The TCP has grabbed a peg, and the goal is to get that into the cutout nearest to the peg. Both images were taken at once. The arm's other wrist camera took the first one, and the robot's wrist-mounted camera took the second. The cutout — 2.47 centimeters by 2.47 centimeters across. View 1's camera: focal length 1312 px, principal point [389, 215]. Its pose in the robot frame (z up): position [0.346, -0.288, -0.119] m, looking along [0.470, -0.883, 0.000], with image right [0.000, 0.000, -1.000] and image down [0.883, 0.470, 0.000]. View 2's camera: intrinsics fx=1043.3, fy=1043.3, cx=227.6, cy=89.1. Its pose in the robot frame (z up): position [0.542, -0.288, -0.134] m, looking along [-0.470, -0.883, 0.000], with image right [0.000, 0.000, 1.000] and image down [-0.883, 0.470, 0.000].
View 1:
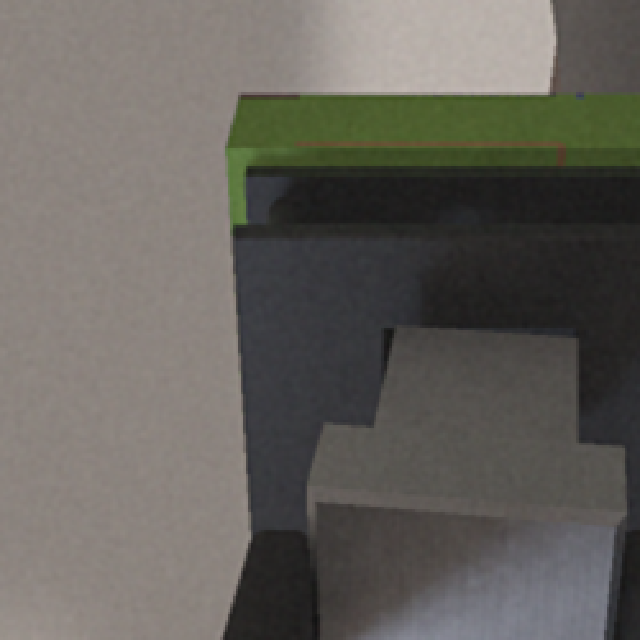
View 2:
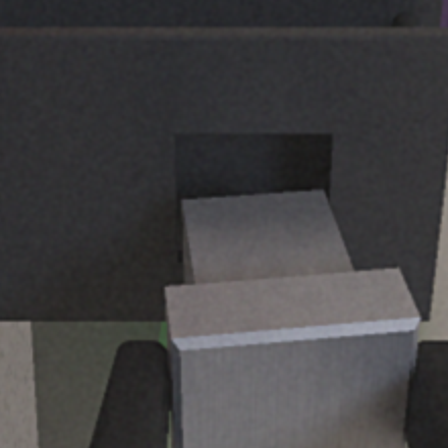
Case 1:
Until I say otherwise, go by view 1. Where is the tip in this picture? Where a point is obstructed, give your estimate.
[483, 403]
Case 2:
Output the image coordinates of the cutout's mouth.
[478, 407]
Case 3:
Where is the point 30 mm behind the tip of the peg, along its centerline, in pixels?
[465, 575]
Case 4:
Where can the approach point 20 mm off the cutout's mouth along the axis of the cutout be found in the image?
[488, 509]
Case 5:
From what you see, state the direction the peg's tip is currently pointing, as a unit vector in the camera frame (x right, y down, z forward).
[0.13, -0.47, 0.87]
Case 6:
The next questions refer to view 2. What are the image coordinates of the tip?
[252, 251]
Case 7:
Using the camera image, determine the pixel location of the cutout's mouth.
[252, 200]
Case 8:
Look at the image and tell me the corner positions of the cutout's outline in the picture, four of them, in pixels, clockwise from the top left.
[173, 133], [333, 133], [326, 262], [177, 262]
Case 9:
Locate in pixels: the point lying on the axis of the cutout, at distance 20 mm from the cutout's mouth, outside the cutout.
[255, 279]
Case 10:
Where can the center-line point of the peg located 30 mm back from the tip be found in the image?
[285, 387]
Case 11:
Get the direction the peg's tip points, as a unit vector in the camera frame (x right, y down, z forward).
[-0.13, -0.46, 0.88]
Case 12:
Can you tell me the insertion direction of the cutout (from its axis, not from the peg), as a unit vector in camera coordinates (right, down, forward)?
[0.00, -0.47, 0.88]
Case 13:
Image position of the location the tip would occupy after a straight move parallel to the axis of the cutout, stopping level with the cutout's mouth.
[251, 227]
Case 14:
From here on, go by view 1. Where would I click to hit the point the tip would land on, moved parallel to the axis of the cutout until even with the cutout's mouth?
[480, 373]
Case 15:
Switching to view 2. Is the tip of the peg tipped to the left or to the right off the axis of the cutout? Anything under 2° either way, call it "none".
Left
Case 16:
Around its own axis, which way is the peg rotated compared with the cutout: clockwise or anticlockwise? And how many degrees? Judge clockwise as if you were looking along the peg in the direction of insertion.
0°
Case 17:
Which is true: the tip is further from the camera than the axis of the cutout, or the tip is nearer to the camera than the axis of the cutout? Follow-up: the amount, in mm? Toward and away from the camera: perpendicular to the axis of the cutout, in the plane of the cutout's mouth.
Further, 5.3 mm
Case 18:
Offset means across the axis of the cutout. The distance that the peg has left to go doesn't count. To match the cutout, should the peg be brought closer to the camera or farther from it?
Closer
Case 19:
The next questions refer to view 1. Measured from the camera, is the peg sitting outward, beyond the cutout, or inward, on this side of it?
Inward
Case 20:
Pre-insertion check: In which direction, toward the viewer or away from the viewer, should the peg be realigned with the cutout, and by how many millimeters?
Away from the viewer, 5.3 mm
